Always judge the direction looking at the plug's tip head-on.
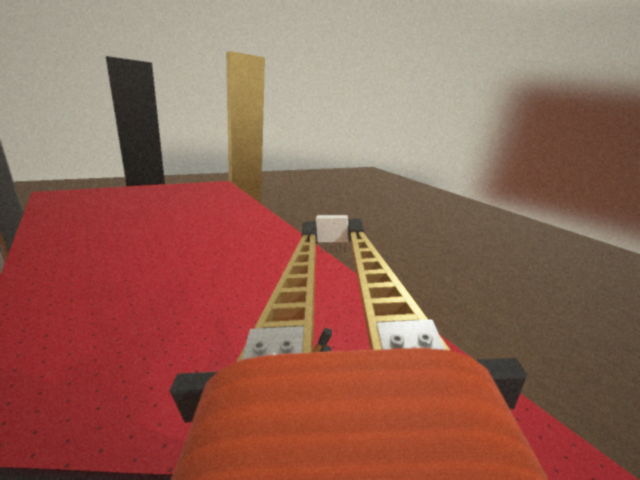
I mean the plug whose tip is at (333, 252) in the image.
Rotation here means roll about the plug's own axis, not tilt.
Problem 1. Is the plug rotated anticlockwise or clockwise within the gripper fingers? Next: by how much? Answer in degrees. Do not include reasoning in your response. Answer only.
Anticlockwise, 9 deg
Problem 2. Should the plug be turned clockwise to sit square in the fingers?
Yes
